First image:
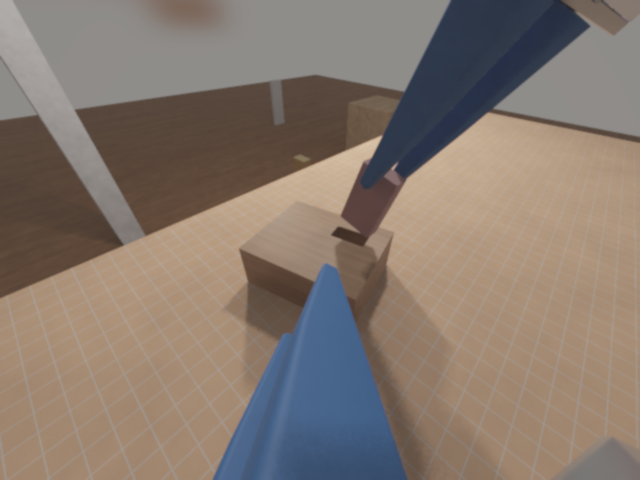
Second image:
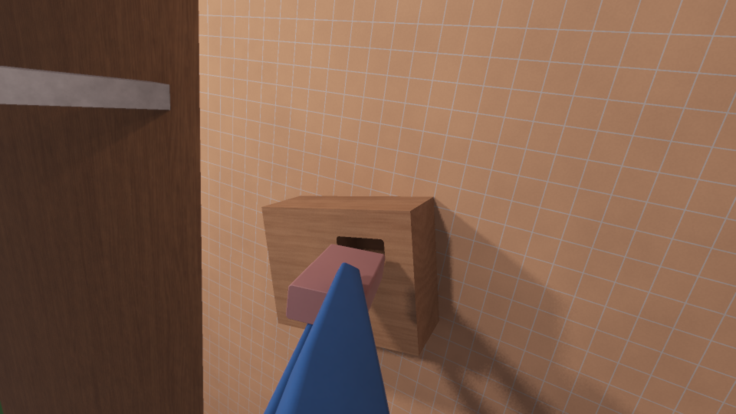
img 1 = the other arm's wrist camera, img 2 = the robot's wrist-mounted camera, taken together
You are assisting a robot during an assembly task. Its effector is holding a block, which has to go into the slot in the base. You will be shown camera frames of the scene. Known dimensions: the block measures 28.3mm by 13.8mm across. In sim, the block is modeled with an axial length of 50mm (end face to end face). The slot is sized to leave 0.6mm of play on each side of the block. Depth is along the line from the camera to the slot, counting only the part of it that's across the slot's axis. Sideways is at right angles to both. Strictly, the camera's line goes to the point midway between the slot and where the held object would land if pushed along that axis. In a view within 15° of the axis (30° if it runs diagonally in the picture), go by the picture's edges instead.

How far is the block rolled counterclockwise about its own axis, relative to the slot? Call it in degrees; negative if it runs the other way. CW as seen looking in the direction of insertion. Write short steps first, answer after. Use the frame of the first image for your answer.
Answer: Across its tip, its midline runs from [344, 212] to [372, 234]
Matched to the slot, that would run from [342, 214] to [373, 233]
So it's rolled about 12° clockwise
Final answer: -12
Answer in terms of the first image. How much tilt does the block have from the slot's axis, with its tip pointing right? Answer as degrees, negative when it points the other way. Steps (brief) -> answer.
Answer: Tip at [358, 223]
30 mm back along its center line: [373, 193]
If it were straight, that would be at [362, 189]
The difference has a component of 11.4 px right
At about 1.43 px/mm, that's 11.4 / 1.43 = 8.0 mm
Its rear end leans asin(8.0 / 30) = 15° that way, so its tip points left
Final answer: -15
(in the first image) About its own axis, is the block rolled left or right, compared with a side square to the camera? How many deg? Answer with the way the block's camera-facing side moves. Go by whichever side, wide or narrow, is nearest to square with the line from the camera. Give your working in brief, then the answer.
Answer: Across its tip, its midline runs from [344, 212] to [372, 234]
Square to the camera, that would run from [341, 215] to [374, 231]
So it's rolled about 19° left
Final answer: left, 19 degrees
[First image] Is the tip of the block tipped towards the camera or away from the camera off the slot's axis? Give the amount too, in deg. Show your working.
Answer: Tip at [358, 223]
30 mm back along its center line: [373, 193]
If it were straight, that would be at [362, 189]
The difference has a component of 1.9 px towards the camera
At about 0.72 px/mm, that's 1.9 / 0.72 = 2.6 mm
Its rear end leans asin(2.6 / 30) = 5° that way, so its tip points away from the camera
Final answer: away, 5 degrees
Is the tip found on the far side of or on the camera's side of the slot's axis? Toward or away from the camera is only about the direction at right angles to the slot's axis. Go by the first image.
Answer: camera's side
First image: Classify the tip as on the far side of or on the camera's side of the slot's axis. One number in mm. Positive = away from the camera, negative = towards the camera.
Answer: -2.3
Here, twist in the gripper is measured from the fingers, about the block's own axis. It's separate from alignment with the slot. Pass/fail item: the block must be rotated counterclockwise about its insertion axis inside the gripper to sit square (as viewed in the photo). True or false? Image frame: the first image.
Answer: False
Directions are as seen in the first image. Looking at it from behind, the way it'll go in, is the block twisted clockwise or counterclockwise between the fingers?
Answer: counterclockwise
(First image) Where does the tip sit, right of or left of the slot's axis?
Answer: right
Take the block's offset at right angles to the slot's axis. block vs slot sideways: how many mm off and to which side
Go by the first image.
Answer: 5.4 mm, right
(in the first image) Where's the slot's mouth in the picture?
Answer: [350, 235]
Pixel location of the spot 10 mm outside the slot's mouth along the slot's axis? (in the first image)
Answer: [351, 226]
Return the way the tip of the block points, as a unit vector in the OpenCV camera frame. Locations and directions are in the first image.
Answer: [-0.28, 0.65, 0.71]
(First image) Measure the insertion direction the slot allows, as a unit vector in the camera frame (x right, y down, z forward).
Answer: [-0.03, 0.76, 0.65]
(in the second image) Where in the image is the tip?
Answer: [355, 261]
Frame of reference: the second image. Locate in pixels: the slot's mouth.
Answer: [360, 250]
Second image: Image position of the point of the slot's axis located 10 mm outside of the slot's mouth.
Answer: [350, 257]
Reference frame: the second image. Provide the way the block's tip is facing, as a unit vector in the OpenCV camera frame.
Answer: [0.20, -0.20, 0.96]
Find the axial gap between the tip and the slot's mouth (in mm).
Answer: 15.1 mm
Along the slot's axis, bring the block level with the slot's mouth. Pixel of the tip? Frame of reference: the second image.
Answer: [369, 252]
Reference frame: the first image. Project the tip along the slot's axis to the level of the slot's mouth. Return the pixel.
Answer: [356, 238]
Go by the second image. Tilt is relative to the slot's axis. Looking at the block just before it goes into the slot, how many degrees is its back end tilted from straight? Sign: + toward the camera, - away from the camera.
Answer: +14°
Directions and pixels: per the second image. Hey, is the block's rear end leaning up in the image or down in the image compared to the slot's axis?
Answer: down
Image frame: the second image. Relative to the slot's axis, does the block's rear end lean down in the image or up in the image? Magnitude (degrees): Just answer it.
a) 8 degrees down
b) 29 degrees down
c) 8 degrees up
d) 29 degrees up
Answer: a
